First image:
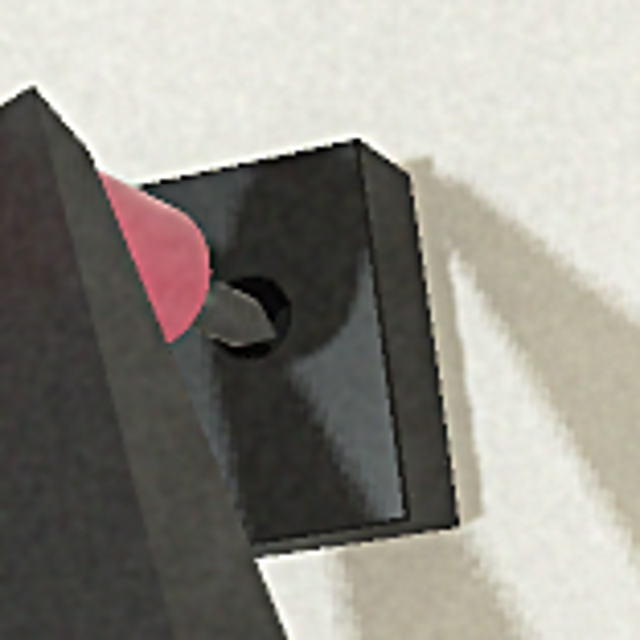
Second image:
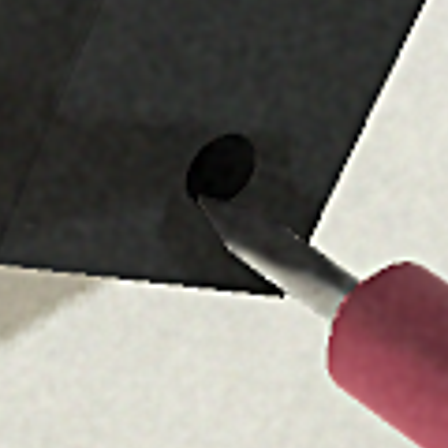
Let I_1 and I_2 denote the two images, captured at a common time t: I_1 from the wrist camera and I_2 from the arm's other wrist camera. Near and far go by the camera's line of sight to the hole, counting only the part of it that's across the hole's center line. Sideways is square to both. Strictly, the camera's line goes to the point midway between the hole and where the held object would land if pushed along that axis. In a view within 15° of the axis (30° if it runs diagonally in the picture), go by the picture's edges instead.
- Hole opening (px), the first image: (248, 316)
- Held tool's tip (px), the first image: (272, 334)
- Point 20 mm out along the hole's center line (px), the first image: (168, 285)
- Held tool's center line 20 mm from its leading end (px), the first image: (173, 291)
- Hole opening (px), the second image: (223, 172)
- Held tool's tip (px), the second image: (200, 198)
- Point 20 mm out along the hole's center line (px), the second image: (341, 283)
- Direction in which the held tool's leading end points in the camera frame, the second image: [-0.75, -0.44, 0.49]
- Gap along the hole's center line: 0.12 cm
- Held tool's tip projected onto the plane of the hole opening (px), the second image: (194, 192)
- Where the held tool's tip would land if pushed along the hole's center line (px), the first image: (277, 336)
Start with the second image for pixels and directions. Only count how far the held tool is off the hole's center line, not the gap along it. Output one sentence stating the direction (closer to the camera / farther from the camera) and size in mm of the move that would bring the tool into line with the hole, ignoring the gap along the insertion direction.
Move it 1.0 mm farther from the camera.
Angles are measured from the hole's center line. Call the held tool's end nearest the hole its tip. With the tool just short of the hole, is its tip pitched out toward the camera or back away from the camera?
Out toward the camera
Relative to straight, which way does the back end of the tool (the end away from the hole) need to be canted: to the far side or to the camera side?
Camera side
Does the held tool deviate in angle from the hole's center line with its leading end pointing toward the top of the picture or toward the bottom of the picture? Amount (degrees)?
Down, 6°
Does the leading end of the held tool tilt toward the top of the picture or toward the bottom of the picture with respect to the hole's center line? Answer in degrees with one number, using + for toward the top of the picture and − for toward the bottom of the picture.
-6
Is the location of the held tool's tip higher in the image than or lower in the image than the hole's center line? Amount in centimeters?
Lower, 0.32 cm
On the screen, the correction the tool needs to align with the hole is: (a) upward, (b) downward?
(a) upward
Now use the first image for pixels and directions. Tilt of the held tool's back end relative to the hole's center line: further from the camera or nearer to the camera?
Further
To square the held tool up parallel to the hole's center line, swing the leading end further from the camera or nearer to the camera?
Further
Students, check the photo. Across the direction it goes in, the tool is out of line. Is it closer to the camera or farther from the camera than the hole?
Closer
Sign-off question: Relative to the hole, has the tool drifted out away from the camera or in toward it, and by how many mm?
In toward the camera, 3.3 mm
